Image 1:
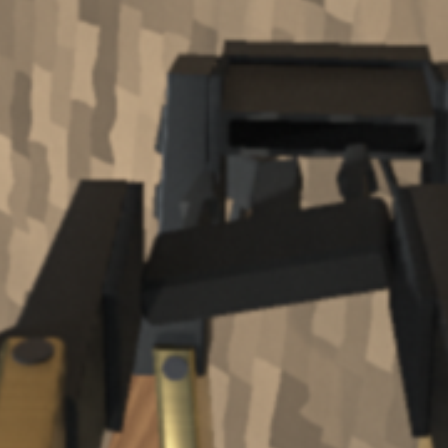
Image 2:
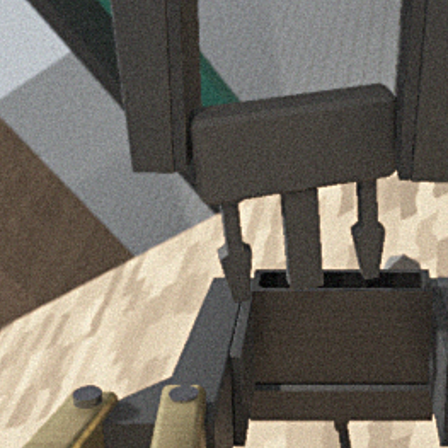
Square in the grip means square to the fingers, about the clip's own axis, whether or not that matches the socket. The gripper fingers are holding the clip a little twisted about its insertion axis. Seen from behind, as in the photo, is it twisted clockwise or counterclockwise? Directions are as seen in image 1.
Counterclockwise
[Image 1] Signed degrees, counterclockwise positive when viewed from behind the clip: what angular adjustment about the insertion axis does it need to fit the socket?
-14
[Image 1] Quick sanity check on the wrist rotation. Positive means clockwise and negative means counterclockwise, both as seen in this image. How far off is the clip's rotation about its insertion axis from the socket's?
-14°
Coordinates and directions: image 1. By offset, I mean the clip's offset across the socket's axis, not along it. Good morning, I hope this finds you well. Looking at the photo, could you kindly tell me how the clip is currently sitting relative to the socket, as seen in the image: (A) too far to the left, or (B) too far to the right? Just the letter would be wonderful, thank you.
A
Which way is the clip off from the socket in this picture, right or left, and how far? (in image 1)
Left, 7.2 mm
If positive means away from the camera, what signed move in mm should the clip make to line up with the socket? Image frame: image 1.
-5.2 mm
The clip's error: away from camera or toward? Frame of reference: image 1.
Away from the camera.
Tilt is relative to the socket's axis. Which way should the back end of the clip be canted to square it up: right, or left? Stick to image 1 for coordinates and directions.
It should be canted right.
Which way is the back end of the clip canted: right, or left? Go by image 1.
It's canted left.
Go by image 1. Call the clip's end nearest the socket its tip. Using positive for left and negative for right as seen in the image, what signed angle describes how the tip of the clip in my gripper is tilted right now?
-2°
